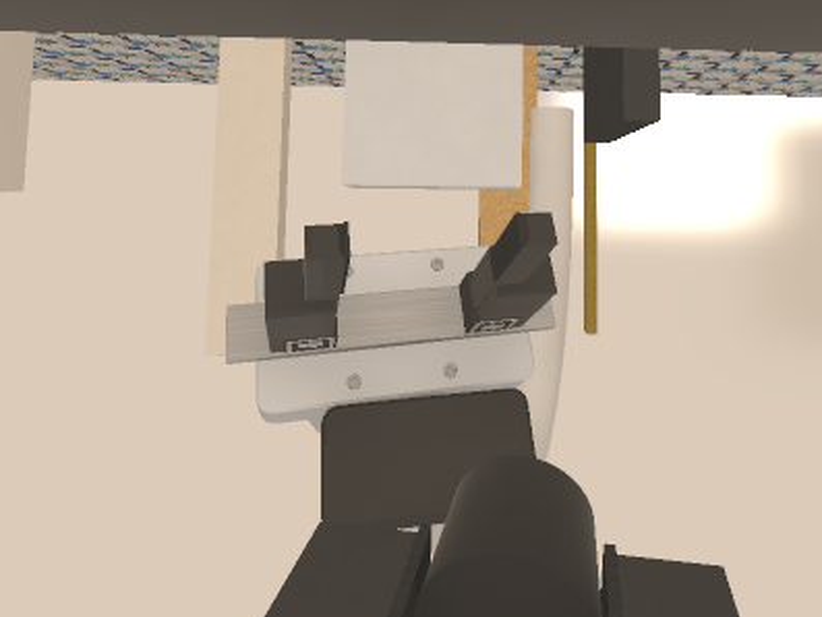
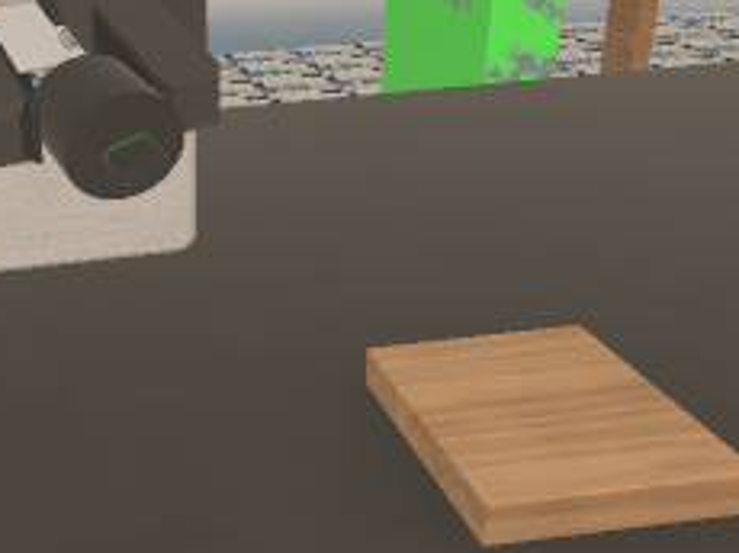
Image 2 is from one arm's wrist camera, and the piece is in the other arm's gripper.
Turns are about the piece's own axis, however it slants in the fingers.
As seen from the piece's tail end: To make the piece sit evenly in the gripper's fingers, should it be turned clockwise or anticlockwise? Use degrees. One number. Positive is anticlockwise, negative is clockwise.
12
